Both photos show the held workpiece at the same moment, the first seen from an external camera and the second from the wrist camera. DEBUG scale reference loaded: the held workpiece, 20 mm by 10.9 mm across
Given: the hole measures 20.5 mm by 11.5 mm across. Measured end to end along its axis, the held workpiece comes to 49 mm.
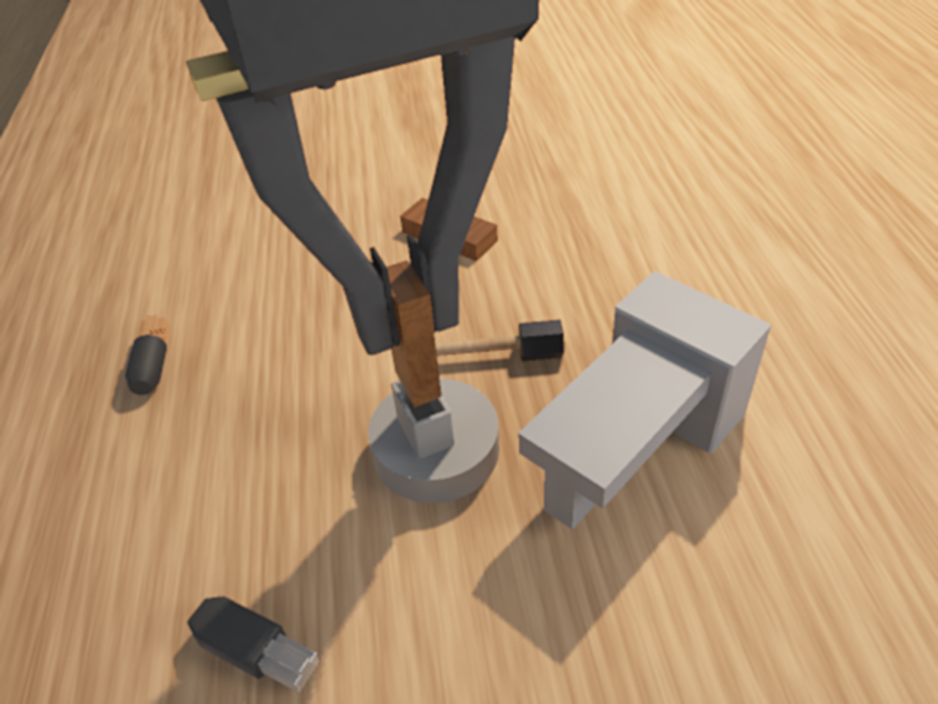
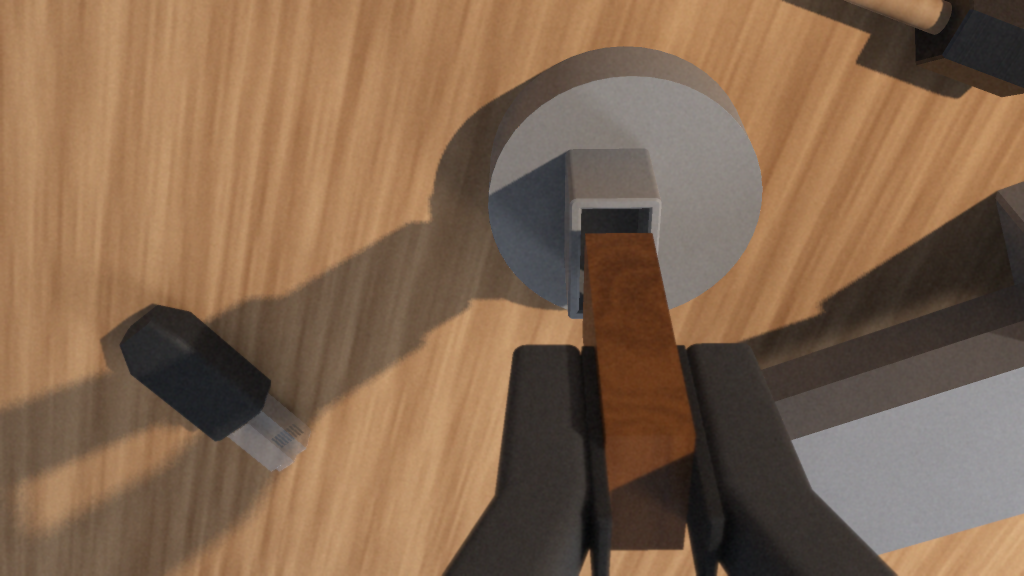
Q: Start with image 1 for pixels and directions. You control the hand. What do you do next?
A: It's lined up and straight, so push it straight in.
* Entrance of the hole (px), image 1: [420, 397]
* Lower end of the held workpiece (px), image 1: [418, 383]
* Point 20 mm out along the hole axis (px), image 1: [414, 360]
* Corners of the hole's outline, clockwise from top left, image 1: [396, 384], [423, 374], [444, 410], [416, 421]
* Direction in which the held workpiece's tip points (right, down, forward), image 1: [0.06, 0.70, 0.71]
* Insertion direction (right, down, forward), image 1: [0.06, 0.70, 0.71]
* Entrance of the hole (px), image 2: [613, 262]
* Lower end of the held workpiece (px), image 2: [616, 284]
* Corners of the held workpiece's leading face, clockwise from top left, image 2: [585, 233], [652, 232], [645, 333], [582, 333]
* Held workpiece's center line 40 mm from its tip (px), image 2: [639, 445]
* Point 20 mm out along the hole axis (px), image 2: [622, 328]
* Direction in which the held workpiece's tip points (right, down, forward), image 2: [0.01, -0.54, 0.84]
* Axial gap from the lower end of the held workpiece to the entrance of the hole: 7 mm
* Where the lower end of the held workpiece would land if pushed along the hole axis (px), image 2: [613, 261]
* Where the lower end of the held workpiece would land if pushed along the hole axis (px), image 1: [420, 397]
